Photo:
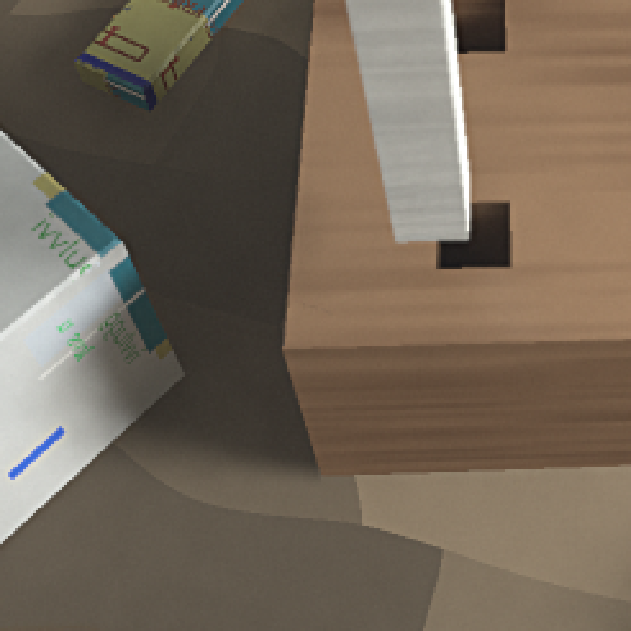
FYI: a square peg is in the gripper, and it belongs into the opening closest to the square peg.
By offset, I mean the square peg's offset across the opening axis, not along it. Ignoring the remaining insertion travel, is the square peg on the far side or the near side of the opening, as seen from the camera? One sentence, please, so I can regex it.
It is on the near side.

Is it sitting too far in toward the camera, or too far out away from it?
Too far in toward the camera

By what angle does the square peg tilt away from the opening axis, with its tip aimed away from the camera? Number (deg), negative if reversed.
0.1

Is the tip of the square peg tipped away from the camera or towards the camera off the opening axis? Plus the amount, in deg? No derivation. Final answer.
away, 0.1°

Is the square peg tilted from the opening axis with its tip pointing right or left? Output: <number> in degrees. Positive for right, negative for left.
2.2

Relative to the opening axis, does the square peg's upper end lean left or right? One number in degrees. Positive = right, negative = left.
-2.2

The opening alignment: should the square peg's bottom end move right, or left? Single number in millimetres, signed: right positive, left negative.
4.9

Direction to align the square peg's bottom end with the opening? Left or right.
right

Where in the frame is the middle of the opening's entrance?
(473, 234)

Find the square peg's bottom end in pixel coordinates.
(433, 209)

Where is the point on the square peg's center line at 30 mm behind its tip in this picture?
(410, 62)

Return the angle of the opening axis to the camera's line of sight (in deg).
29.4°

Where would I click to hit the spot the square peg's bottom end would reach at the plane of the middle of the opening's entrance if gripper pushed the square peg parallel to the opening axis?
(436, 252)

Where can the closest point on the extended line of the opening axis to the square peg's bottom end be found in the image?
(472, 191)

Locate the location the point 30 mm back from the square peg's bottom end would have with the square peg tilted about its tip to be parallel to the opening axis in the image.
(421, 61)
